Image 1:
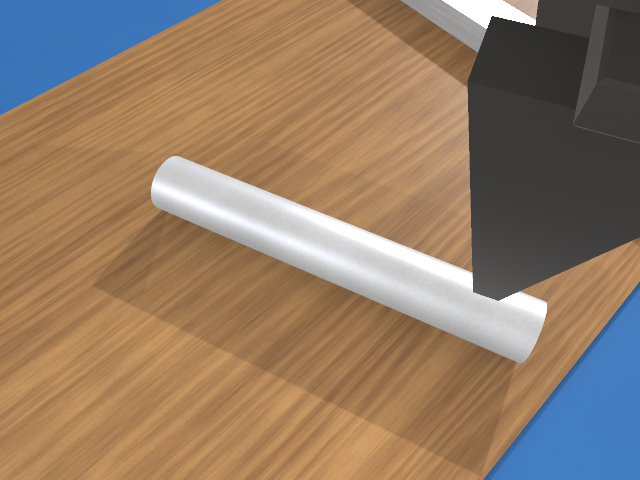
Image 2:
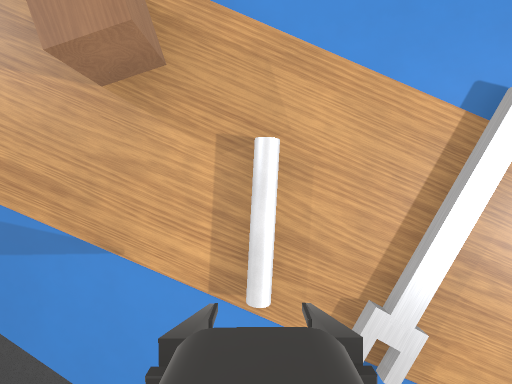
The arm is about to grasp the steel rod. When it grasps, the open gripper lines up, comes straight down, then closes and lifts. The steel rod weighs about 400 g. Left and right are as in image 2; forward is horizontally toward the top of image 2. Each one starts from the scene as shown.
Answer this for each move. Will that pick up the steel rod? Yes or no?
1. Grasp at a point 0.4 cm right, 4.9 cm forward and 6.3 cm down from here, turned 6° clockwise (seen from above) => Yes
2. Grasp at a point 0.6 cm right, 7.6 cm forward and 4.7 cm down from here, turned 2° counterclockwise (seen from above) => No
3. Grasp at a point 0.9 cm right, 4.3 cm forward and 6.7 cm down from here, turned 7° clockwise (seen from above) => Yes
